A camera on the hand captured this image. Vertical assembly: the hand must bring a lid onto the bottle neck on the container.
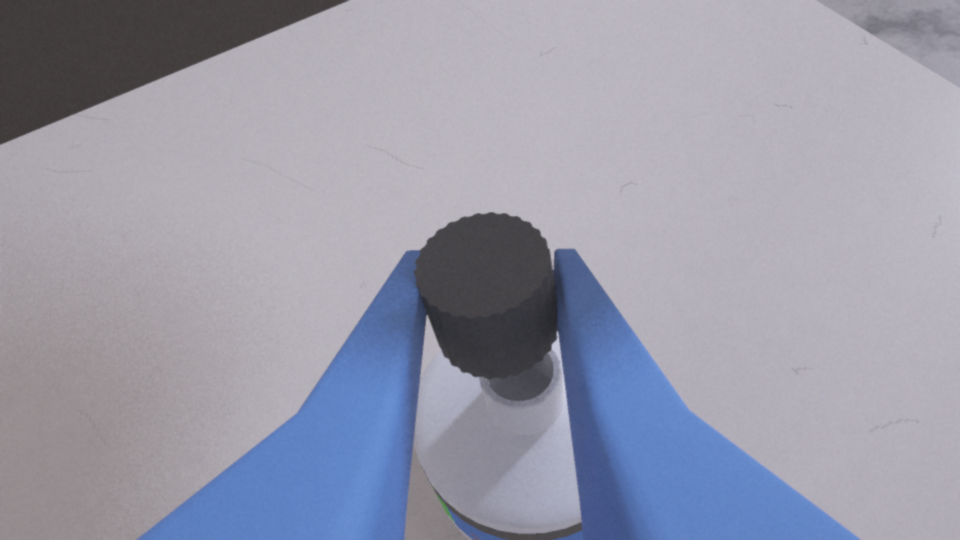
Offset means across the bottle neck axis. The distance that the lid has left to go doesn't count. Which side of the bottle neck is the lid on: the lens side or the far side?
the far side

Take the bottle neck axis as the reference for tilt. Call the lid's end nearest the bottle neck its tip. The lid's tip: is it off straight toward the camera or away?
Toward, by 3.4°.

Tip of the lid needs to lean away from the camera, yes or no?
Yes
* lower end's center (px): (497, 325)
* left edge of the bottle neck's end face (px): (478, 378)
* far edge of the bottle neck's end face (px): (512, 335)
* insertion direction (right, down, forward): [0.14, 0.60, 0.79]
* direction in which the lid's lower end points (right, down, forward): [0.17, 0.64, 0.75]
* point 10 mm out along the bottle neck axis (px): (513, 340)
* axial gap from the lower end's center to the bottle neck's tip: 11.6 mm
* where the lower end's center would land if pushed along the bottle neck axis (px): (505, 361)
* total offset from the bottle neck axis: 3.1 mm
